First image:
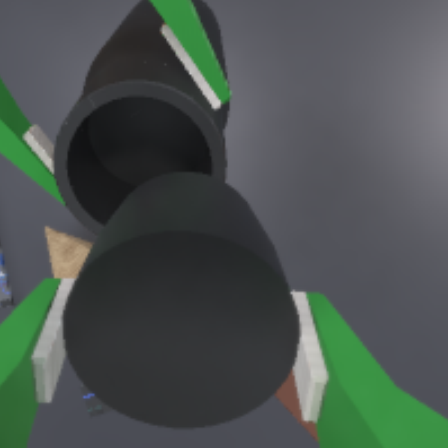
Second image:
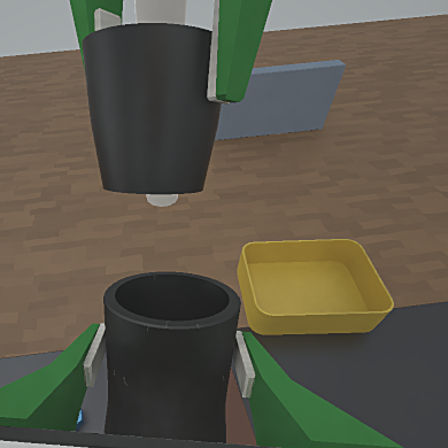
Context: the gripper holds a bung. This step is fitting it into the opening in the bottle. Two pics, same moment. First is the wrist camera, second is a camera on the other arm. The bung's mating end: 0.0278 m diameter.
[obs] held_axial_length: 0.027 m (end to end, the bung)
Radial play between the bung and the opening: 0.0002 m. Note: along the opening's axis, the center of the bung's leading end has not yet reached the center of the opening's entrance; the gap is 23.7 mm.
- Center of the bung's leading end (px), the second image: (153, 188)
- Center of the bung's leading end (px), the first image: (184, 242)
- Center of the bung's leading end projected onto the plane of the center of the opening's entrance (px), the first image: (187, 186)
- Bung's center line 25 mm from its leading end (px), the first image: (179, 331)
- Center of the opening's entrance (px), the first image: (138, 170)
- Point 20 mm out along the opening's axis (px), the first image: (128, 212)
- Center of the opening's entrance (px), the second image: (171, 293)
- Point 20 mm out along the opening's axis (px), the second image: (175, 210)

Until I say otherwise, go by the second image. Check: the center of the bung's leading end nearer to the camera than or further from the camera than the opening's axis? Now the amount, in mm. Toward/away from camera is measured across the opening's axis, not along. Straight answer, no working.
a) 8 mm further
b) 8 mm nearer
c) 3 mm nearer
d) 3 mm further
a

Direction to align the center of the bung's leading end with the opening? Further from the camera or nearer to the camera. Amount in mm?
Nearer, 8 mm

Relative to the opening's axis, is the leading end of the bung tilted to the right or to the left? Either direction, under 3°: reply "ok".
ok

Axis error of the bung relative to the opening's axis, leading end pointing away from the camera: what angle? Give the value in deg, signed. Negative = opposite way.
0.0
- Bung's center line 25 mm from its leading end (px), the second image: (155, 58)
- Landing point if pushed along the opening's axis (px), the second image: (151, 280)

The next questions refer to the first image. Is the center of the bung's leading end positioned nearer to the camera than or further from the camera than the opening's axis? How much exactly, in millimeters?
Further, 2 mm

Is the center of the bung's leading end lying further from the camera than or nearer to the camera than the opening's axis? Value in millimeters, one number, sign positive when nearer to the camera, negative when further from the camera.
-2
